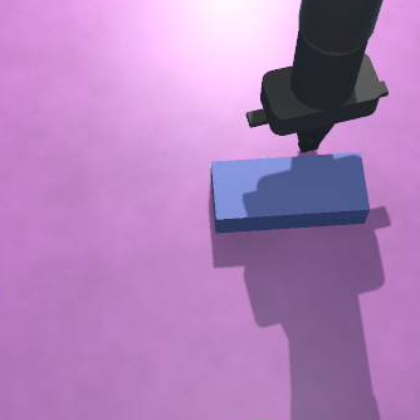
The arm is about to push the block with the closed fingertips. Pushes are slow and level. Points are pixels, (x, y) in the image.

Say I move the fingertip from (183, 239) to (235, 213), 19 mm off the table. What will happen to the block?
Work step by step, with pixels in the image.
In the image, it goes mostly right.
The center of mass is at (288, 192).
The push's line passes through the center of mass.
Pushing right, through the center of mass, slides it with almost no turn.
Answer: It slides along with almost no turn.
